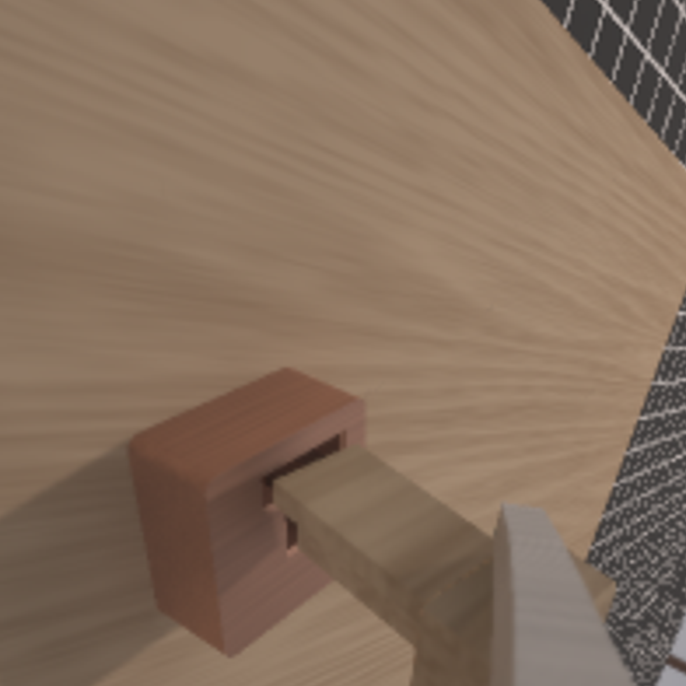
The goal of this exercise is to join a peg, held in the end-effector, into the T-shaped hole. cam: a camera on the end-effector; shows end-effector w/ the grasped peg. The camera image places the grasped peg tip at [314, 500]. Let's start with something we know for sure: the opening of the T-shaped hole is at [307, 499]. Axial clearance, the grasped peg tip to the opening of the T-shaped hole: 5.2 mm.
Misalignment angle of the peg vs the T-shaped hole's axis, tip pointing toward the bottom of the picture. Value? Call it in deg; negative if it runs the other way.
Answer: -8
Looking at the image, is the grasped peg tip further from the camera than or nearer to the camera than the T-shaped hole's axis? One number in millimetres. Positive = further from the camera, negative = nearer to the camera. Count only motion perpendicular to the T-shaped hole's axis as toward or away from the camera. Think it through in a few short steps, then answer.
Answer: Tip at [314, 500], T-shaped hole at [307, 499]
Gap along the axis ≈ 5.2 mm
Pushed straight in, it lands at [293, 489]
Its miss has a component of 17.3 px nearer to the camera
Scale that way ≈ 3.12 px/mm
Offset = 17.3 / 3.12 = 5.5 mm
=> -5.5
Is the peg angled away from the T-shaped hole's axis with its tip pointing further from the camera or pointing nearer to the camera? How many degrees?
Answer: further, 3 deg
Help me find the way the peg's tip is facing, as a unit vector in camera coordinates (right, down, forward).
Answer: [-0.74, -0.49, 0.47]
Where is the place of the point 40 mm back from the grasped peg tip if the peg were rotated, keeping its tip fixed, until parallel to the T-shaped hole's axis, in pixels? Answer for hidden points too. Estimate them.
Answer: [500, 598]
